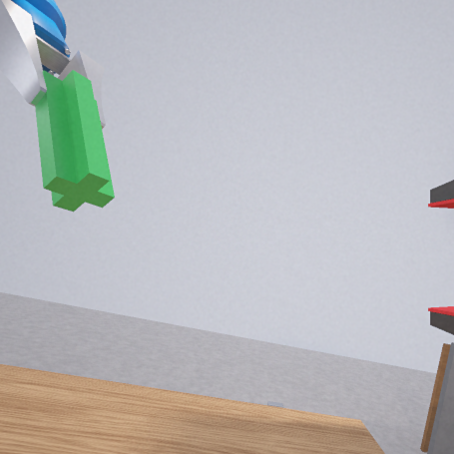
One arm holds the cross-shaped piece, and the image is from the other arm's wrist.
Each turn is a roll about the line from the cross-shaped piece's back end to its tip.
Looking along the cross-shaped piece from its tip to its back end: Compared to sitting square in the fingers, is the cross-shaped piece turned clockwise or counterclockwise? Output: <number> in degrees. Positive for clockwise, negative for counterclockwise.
-2

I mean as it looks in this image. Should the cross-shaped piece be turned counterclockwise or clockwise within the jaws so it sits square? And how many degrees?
clockwise, 2°
